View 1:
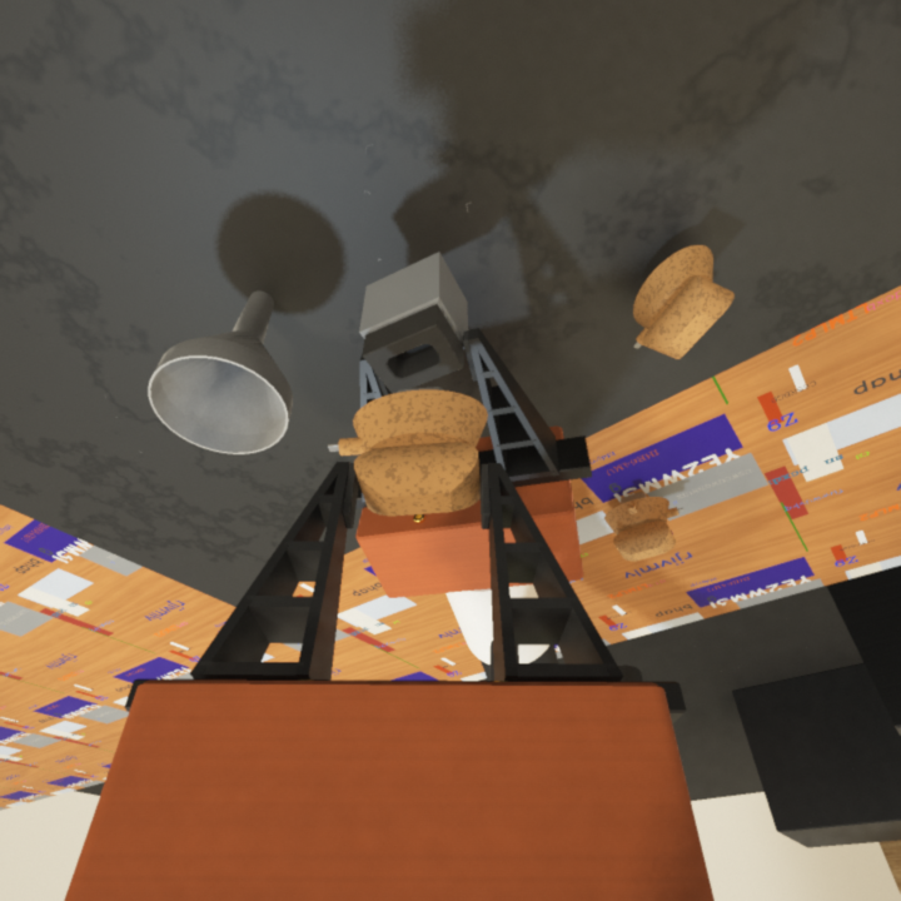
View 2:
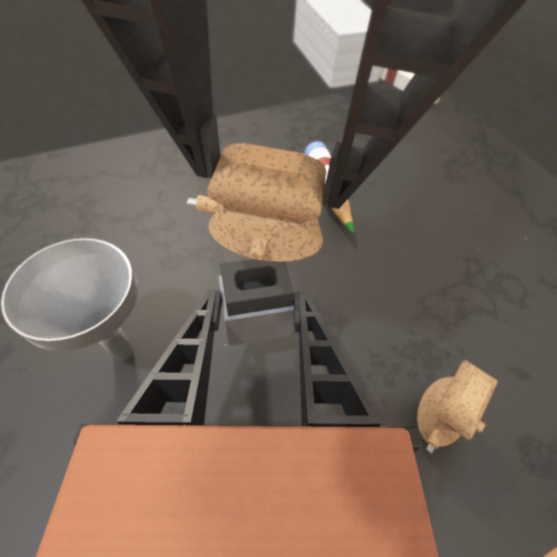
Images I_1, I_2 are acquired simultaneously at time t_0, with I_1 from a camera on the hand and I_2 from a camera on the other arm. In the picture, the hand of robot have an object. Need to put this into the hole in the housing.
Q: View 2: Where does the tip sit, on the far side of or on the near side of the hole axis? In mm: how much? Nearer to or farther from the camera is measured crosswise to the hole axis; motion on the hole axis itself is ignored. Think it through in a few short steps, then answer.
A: View 2: tip at (264, 250), hole at (256, 277)
View 1: tip at (420, 396), hole at (413, 362)
Let g be the gap along the axis, d the offset away from view 2's camera, and s the offset to the right in view 2
s ≈ 3.2 mm
In view 2 it looks 10.6 mm out along the axis: 0.54 g + 0.84 d - 0.02 s = 10.6
In view 1 it looks 10.5 mm out along the axis: 0.64 g - 0.72 d - 0.27 s = 10.5
Solving: g = 18.6 mm, d = 0.7 mm
So: Far side, 0.7 mm

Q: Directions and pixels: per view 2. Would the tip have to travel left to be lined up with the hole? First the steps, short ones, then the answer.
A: Tip at (264, 250), hole at (256, 277)
Gap along the axis ≈ 18.4 mm
Pushed straight in, it lands at (263, 276)
Its miss has a component of 7.5 px right
Scale that way ≈ 2.35 px/mm
Offset = 7.5 / 2.35 = 3.2 mm
So: Yes

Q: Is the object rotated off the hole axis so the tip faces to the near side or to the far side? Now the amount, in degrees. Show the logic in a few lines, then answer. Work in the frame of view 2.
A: If it were straight, the object would be seen about 38° from end-on
It's seen about 38° from end-on
Its rear end leans 38 - 38 = 0°
So: 0 degrees

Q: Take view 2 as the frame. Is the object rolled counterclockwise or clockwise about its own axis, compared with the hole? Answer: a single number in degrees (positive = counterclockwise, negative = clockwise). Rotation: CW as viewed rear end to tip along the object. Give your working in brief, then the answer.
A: Across its tip, its midline runs from (245, 246) to (283, 253)
Matched to the hole, that would run from (245, 252) to (283, 247)
So it's rolled about 22° clockwise
So: -22
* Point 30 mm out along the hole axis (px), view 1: (410, 426)
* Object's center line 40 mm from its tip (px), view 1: (419, 497)
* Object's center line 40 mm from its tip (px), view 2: (270, 164)
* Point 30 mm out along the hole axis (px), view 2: (256, 231)
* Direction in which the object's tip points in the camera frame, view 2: [-0.07, 0.53, 0.84]
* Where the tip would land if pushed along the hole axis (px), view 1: (422, 359)
